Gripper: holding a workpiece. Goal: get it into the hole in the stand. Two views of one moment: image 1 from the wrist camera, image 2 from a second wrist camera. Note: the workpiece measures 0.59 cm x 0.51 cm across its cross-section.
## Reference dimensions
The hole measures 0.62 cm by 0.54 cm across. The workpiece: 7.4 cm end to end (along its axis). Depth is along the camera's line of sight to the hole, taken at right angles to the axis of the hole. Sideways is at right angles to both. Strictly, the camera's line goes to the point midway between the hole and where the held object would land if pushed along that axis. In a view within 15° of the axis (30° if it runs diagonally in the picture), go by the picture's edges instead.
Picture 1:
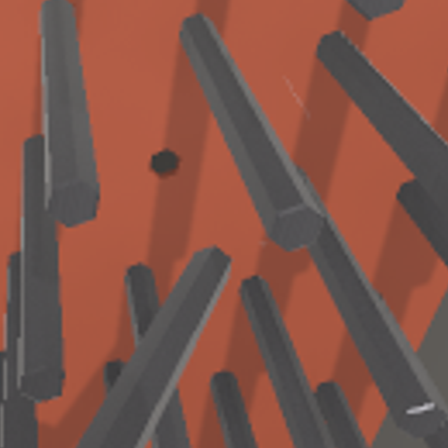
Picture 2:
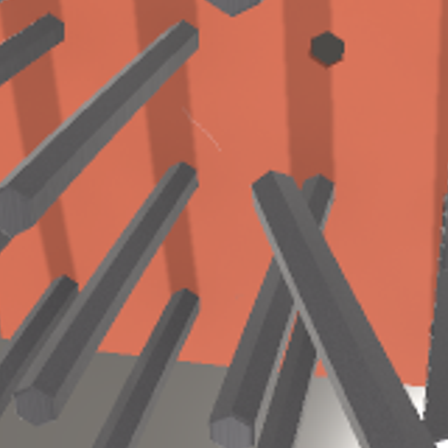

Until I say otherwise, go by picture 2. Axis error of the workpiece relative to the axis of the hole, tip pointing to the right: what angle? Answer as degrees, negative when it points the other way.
-23

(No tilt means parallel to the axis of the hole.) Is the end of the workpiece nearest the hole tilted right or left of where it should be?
left

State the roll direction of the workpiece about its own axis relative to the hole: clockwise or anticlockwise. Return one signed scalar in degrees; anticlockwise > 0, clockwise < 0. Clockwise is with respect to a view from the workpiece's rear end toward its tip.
+7

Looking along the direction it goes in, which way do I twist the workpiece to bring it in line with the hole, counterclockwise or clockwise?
Twist it 7° clockwise.

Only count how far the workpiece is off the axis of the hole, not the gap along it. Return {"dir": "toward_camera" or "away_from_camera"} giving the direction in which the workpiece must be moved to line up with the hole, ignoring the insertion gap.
{"dir": "toward_camera"}

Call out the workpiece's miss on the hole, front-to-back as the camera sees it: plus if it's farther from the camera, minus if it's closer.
+5.0 mm
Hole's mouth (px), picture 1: (164, 164)
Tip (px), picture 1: (212, 263)
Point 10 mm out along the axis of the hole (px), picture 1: (172, 189)
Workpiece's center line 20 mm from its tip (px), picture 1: (176, 328)
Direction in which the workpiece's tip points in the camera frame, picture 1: [0.39, -0.45, 0.80]
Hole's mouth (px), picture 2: (326, 49)
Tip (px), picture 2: (272, 190)
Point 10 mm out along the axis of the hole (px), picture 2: (316, 67)
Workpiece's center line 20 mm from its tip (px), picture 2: (314, 277)
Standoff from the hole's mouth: 43.3 mm
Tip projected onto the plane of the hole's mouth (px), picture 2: (325, 82)
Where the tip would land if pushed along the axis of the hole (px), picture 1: (171, 136)

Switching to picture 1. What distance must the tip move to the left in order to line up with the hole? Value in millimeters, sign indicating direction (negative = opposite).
+2.5
